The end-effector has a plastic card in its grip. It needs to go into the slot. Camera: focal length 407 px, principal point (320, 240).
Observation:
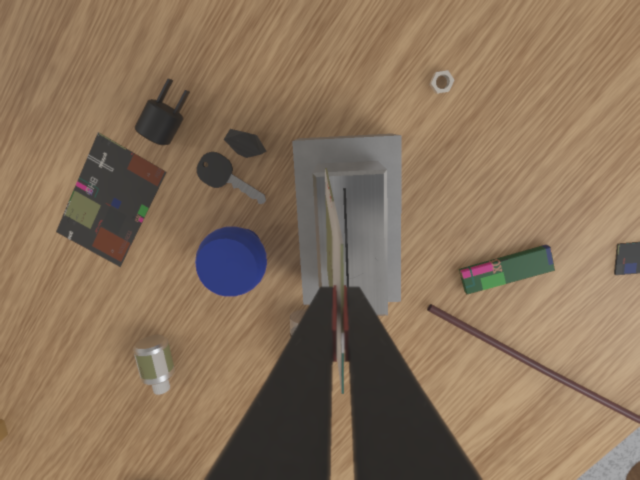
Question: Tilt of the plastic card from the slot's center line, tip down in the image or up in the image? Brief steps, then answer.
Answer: Tip at (327, 222)
50 mm back along its center line: (334, 269)
If it were straight, that would be at (323, 253)
The difference has a component of 16.8 px down in the image
At about 2.5 px/mm, that's 16.8 / 2.5 = 6.7 mm
Its back end leans asin(6.7 / 50) = 8° that way, so its tip points up in the image
Answer: Up
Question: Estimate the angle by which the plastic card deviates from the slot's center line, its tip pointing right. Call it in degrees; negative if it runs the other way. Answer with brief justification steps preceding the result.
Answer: Tip at (327, 222)
50 mm back along its center line: (334, 269)
If it were straight, that would be at (323, 253)
The difference has a component of 10.5 px right
At about 2.64 px/mm, that's 10.5 / 2.64 = 4.0 mm
Its back end leans asin(4.0 / 50) = 5° that way, so its tip points left
Answer: -5
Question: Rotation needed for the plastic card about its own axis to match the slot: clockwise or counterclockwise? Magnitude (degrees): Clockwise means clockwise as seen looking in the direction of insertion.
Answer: Counterclockwise, 1°
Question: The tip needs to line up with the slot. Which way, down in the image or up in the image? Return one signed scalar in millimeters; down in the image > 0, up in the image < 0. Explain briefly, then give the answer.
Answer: Tip at (327, 222), slot at (346, 241)
Gap along the axis ≈ 3.8 mm
Pushed straight in, it lands at (327, 220)
Its miss has a component of 20.9 px up in the image
Scale that way ≈ 1.91 px/mm
Offset = 20.9 / 1.91 = 10.9 mm
Answer: +10.9
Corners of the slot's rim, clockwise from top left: (343, 190), (345, 190), (349, 289), (346, 289)
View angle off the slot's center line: 16°
